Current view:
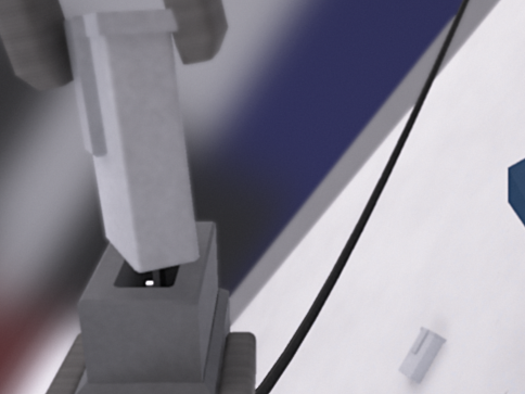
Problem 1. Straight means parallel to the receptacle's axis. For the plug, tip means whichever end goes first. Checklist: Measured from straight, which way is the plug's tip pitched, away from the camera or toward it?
The tip is pitched 10° toward the camera.
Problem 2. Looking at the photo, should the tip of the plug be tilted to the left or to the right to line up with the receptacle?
To the left.
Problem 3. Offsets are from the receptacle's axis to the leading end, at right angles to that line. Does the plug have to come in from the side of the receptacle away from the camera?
No
